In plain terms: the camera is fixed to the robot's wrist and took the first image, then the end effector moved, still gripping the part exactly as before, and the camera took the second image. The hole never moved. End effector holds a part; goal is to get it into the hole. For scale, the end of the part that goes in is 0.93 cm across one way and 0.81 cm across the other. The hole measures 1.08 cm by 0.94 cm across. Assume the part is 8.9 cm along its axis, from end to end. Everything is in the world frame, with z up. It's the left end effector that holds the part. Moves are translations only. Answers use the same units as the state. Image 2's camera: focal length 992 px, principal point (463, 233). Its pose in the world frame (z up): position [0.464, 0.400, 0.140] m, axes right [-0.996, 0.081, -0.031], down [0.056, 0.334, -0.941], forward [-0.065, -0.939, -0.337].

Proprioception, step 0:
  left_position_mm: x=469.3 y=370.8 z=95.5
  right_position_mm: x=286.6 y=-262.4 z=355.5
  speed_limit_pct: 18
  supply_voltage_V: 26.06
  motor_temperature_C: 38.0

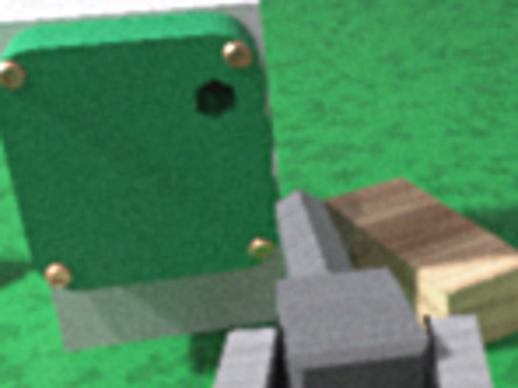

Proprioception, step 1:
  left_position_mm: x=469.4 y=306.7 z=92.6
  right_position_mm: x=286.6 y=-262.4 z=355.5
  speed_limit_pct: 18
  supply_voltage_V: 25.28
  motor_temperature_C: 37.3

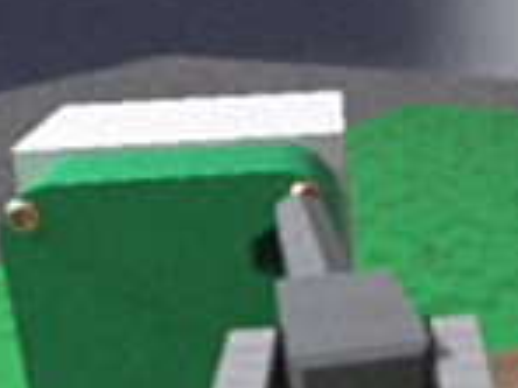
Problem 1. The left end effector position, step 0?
x=469.3 y=370.8 z=95.5

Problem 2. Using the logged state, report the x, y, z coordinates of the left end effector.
x=469.4 y=306.7 z=92.6

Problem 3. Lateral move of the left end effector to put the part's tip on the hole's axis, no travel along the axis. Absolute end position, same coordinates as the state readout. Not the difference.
x=474.7 y=306.9 z=83.6

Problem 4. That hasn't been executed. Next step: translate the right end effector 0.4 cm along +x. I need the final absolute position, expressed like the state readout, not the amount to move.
x=290.6 y=-262.4 z=355.5
